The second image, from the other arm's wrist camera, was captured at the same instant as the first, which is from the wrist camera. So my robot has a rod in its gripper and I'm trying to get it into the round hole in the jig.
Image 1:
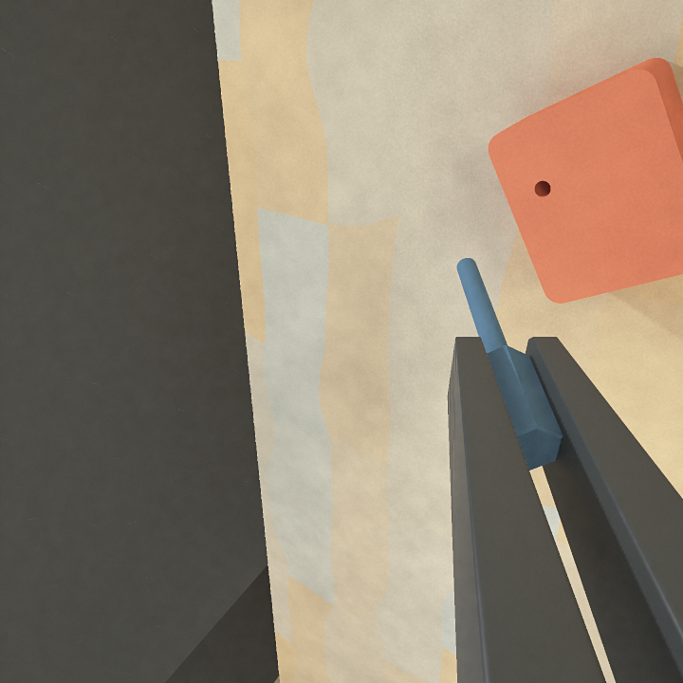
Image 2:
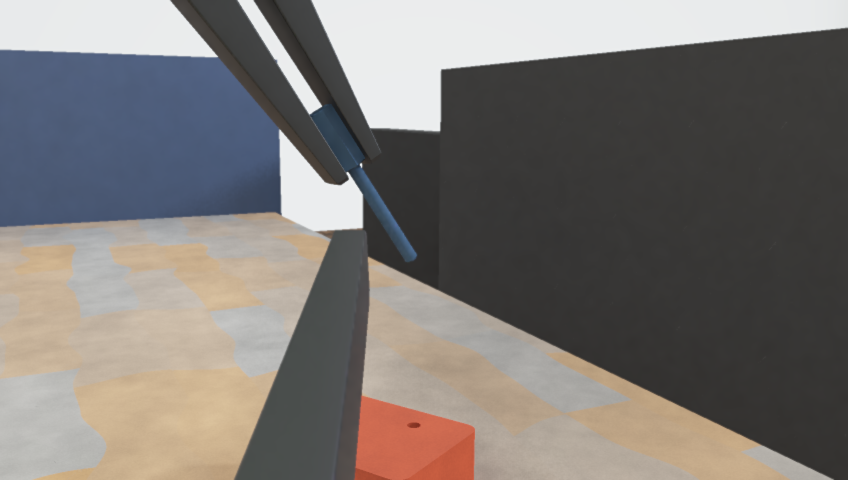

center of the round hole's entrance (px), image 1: [542, 188]
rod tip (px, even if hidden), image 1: [466, 265]
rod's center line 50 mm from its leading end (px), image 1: [504, 373]
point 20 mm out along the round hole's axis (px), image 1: [525, 204]
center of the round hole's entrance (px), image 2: [413, 425]
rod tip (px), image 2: [412, 259]
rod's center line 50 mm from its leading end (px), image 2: [349, 160]
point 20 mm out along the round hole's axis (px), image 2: [414, 381]
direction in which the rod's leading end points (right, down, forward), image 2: [0.50, 0.81, 0.31]
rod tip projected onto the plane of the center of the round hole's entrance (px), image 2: [411, 423]
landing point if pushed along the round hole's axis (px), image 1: [541, 195]

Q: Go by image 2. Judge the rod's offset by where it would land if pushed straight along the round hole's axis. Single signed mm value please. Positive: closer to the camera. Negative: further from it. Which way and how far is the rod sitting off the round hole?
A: -2.3

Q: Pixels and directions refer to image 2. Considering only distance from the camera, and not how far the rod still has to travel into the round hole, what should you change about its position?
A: Move it closer to the camera

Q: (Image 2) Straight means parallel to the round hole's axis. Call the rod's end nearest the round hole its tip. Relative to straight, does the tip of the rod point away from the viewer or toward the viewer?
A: away

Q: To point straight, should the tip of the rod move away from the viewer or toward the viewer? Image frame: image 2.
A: toward

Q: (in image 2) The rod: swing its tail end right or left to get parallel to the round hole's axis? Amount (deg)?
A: right, 30.7°

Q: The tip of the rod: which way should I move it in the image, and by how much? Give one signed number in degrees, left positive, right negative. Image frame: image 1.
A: -32.2°
